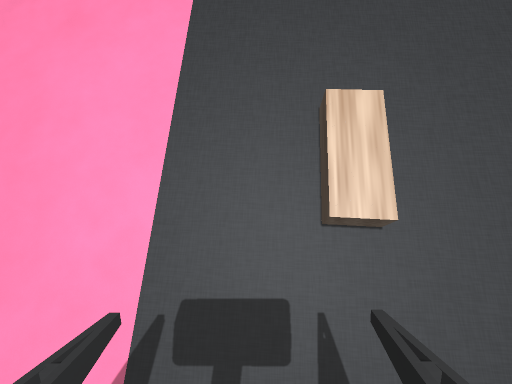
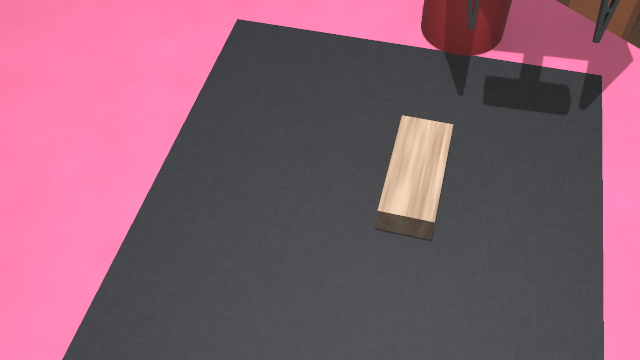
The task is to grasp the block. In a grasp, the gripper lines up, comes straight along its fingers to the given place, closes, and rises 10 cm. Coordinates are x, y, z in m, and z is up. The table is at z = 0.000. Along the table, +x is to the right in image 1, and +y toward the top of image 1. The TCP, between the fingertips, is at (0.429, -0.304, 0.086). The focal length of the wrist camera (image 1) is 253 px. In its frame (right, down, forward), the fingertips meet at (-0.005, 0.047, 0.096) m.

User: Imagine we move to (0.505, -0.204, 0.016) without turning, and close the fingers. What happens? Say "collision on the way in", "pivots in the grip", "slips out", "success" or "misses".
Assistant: success

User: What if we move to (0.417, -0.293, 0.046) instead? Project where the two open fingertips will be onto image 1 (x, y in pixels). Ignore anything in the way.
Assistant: (142, 285) and (316, 282)

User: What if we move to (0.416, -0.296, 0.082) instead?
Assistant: (98, 294) and (330, 291)

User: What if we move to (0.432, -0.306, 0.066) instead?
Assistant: (149, 317) and (360, 315)
